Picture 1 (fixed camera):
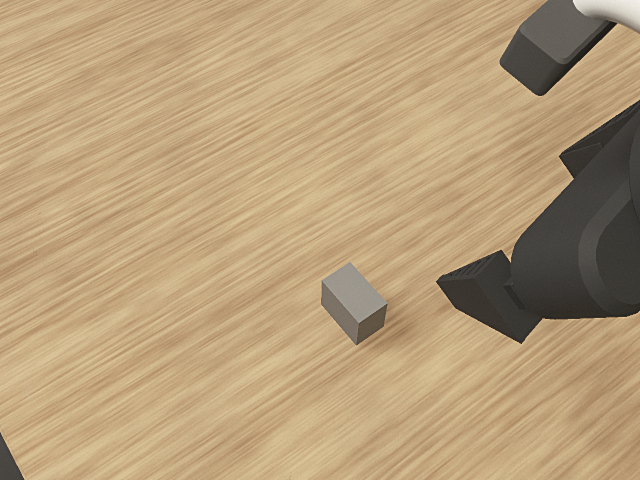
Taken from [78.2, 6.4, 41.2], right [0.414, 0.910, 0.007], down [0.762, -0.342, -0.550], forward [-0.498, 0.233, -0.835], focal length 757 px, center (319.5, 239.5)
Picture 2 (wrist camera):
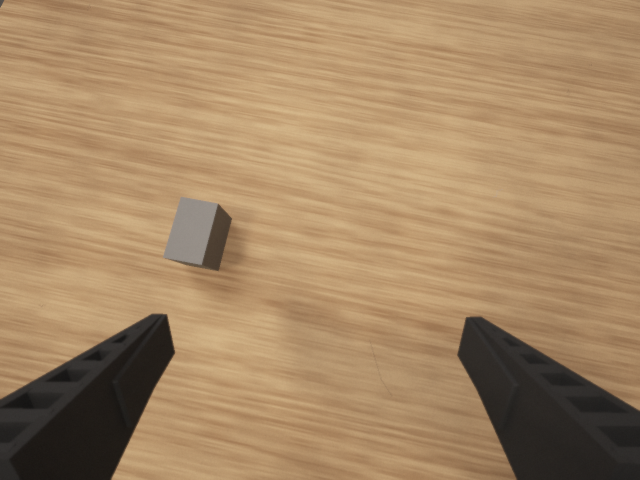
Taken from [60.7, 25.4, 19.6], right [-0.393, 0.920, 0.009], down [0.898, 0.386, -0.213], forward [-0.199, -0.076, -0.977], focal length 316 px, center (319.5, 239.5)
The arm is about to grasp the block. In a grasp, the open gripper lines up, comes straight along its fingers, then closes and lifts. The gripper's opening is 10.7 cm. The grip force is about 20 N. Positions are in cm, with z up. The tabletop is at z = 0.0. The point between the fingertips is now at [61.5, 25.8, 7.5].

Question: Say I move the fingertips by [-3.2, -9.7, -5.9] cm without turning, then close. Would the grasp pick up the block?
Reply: Yes
